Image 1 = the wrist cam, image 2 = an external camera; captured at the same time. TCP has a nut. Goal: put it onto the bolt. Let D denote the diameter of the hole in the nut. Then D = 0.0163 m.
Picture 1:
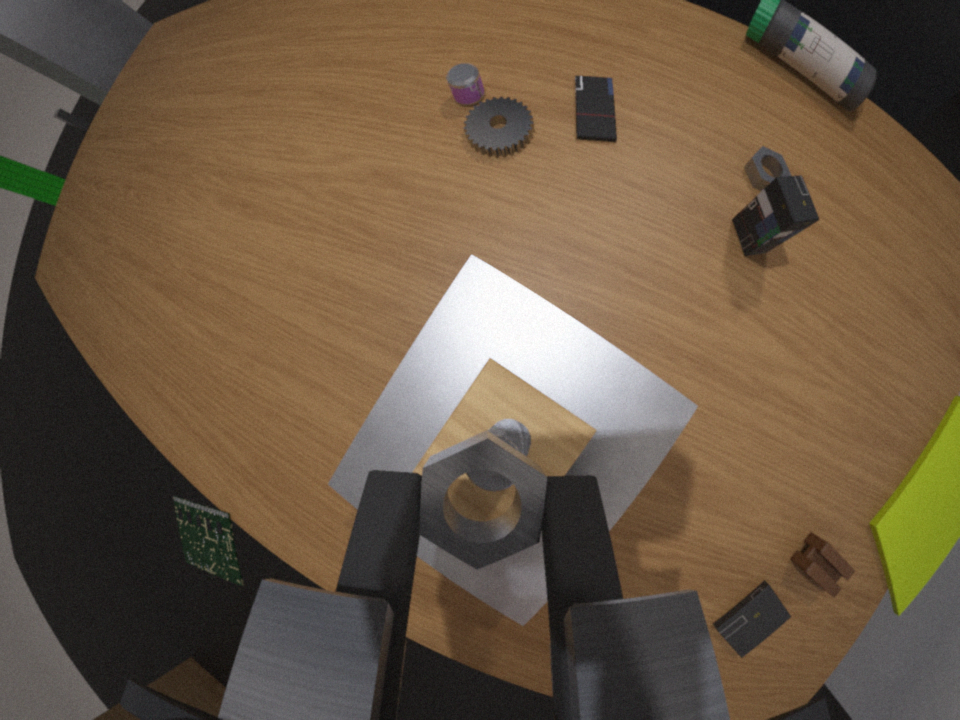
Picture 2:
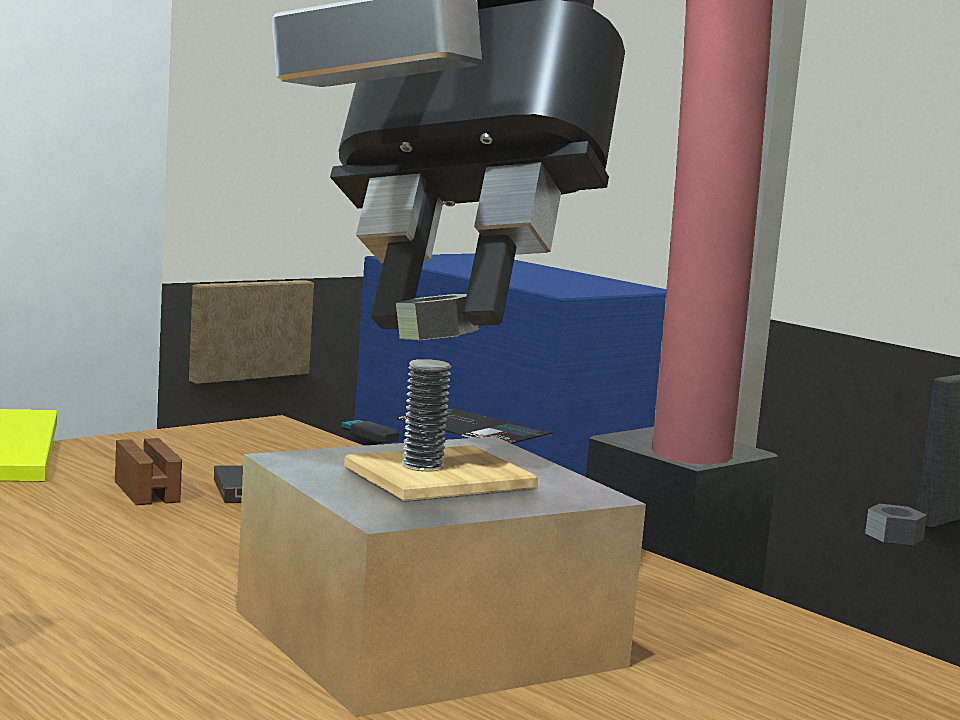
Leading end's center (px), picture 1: [481, 490]
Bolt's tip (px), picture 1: [492, 464]
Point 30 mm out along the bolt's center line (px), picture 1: [468, 498]
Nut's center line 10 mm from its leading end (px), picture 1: [482, 502]
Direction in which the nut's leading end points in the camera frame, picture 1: [0.00, 0.05, 1.00]
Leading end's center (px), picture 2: [439, 334]
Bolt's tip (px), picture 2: [430, 363]
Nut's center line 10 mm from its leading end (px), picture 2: [436, 308]
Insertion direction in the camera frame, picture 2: [-0.08, 0.98, 0.18]
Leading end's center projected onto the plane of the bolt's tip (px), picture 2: [437, 361]
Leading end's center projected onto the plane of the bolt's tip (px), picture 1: [488, 479]
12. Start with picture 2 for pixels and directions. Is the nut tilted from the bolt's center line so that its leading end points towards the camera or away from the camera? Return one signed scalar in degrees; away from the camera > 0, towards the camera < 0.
-4
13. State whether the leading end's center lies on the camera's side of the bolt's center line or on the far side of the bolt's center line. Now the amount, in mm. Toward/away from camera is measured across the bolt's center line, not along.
3 mm to the far side
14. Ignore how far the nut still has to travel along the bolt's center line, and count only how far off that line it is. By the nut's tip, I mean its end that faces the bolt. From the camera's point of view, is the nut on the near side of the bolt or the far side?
The far side.
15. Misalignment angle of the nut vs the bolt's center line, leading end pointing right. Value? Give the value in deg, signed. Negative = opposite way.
10
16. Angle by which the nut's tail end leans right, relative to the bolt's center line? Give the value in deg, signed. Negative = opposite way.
-10
